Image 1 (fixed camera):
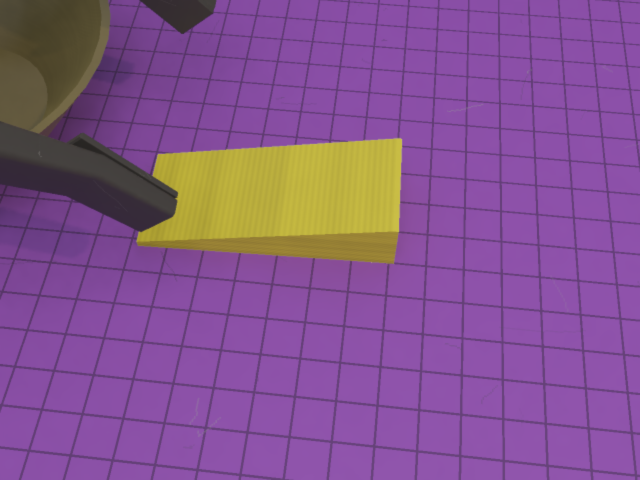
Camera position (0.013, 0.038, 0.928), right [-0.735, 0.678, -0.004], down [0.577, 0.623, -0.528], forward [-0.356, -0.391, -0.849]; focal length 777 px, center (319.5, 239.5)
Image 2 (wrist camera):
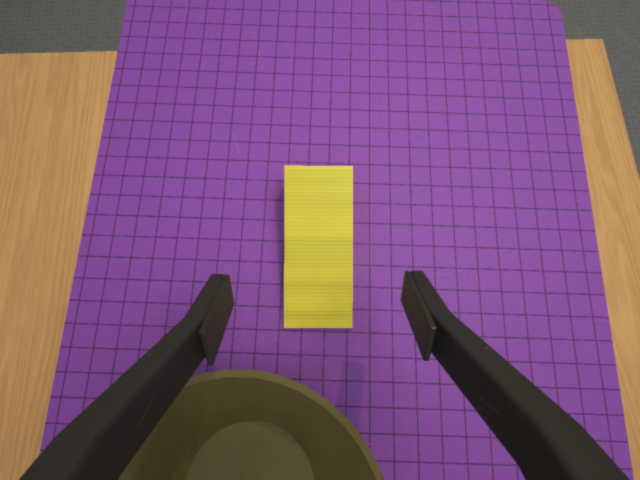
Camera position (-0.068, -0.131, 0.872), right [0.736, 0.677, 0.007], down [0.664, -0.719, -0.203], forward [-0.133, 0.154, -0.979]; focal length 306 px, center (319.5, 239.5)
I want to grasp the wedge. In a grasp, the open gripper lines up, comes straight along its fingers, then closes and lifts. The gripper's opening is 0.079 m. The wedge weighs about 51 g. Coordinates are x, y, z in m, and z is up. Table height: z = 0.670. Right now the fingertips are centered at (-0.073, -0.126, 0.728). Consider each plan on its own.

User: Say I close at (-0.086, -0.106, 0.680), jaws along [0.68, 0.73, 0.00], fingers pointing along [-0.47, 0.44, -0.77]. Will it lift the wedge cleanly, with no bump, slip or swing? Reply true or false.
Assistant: true

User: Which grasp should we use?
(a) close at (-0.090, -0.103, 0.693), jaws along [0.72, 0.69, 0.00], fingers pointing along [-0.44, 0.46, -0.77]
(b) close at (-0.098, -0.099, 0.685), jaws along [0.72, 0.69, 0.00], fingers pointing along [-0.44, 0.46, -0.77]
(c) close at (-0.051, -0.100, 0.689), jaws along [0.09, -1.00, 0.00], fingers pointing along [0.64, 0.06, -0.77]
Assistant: (b)

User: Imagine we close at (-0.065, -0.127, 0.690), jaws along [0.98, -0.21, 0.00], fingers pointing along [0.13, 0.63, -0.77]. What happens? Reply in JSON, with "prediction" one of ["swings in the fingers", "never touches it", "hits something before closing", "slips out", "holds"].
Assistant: {"prediction": "hits something before closing"}
